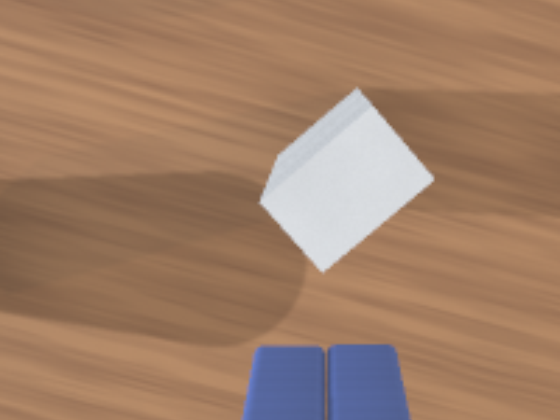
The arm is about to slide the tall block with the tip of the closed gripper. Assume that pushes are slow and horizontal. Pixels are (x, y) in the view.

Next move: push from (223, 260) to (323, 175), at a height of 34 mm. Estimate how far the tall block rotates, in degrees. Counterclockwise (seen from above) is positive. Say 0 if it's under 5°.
0
